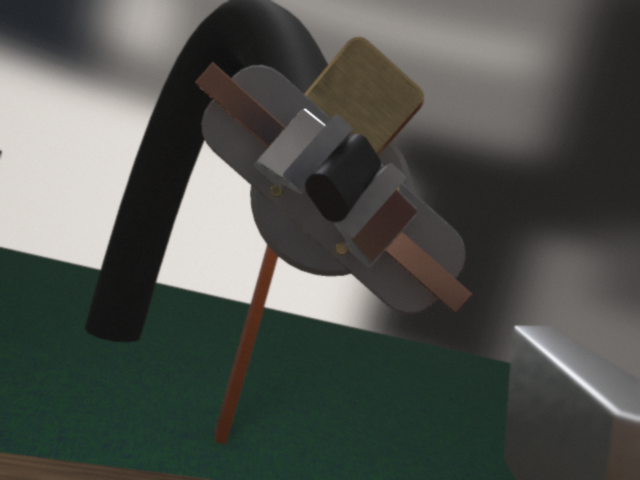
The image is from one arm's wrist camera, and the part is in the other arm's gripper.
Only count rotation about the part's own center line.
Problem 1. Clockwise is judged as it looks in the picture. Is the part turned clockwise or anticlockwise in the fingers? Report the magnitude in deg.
17° clockwise
